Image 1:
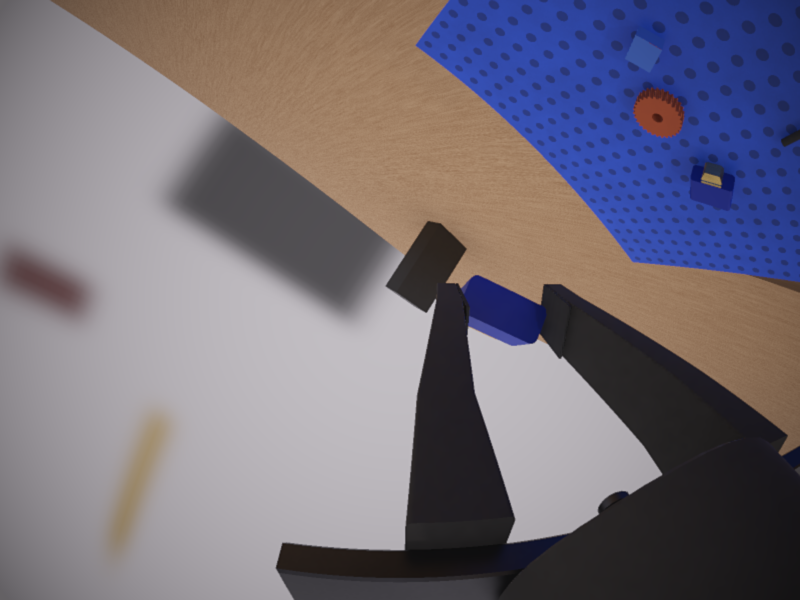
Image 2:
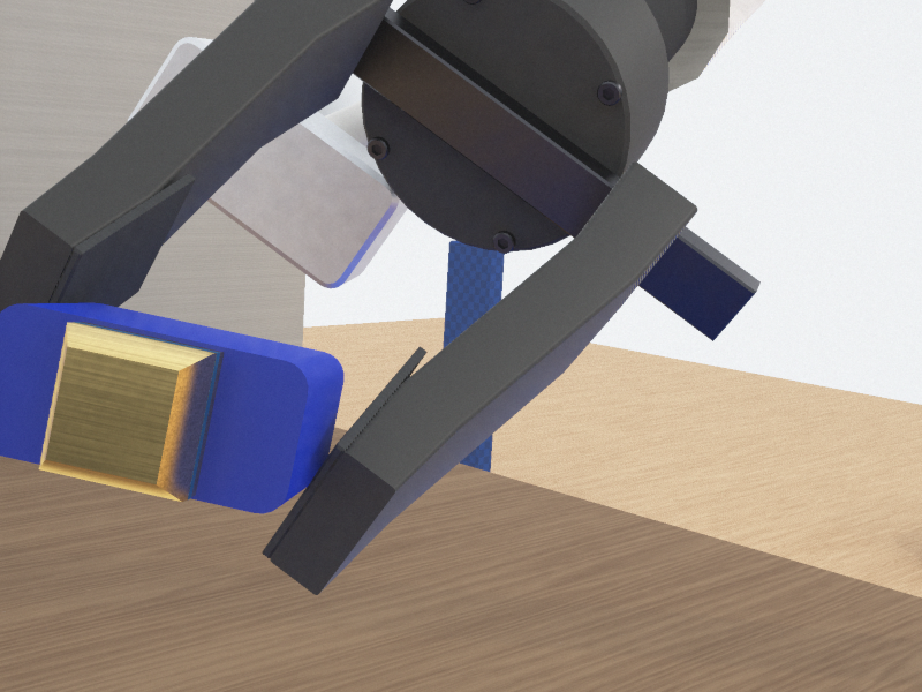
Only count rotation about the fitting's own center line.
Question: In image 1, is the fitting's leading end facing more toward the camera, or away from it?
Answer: away
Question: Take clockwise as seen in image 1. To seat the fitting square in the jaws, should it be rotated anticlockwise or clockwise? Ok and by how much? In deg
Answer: 25° anticlockwise
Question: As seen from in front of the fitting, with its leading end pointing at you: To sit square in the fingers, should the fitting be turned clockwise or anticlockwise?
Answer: clockwise
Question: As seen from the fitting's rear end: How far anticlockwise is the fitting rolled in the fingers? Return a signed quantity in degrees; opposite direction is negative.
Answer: -25
